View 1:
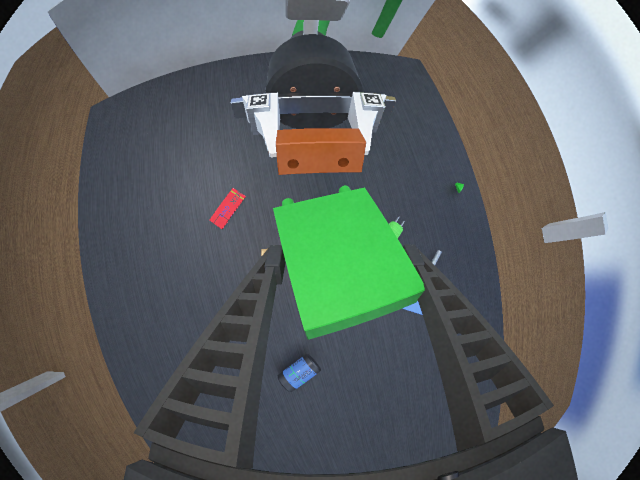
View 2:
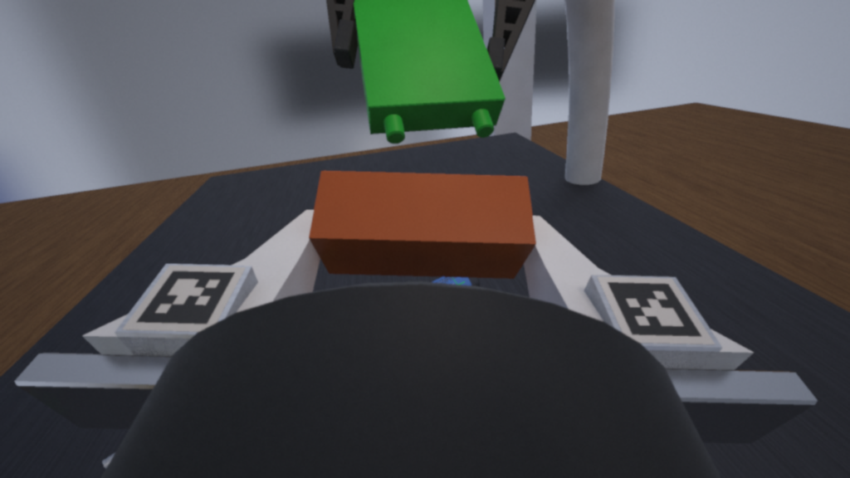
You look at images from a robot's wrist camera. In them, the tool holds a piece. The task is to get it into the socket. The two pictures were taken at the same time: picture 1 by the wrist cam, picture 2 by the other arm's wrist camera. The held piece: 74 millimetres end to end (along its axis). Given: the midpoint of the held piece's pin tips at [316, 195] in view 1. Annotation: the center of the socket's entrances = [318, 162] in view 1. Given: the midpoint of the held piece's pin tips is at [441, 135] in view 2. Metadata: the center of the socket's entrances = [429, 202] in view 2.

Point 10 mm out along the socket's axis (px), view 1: [319, 171]
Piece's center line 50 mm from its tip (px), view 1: [347, 268]
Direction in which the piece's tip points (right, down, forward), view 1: [-0.28, -0.75, 0.60]
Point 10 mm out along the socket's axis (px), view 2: [429, 177]
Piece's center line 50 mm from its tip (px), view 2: [419, 47]
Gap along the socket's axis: 30.5 mm
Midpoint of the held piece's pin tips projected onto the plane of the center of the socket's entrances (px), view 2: [441, 207]
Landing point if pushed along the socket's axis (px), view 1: [312, 166]
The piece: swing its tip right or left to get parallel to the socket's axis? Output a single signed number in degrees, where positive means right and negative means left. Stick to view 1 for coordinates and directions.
11
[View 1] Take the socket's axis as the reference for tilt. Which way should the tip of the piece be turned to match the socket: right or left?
Right
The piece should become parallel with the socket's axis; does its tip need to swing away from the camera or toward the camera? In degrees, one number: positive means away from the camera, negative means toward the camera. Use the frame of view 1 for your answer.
2
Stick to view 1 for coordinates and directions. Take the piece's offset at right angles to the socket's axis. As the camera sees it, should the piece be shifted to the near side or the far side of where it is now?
the near side
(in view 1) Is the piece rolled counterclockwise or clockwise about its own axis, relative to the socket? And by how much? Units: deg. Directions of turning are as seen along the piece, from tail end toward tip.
Counterclockwise, 4 degrees
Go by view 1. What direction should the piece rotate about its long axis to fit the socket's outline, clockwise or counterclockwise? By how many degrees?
Clockwise, 4 degrees
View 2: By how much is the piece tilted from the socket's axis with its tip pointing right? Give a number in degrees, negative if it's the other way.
11
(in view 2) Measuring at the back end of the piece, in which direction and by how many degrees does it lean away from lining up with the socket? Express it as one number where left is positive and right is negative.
+11°
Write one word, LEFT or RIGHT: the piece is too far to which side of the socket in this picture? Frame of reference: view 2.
RIGHT
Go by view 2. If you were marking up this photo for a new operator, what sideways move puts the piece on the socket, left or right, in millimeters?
Left, 3.9 mm
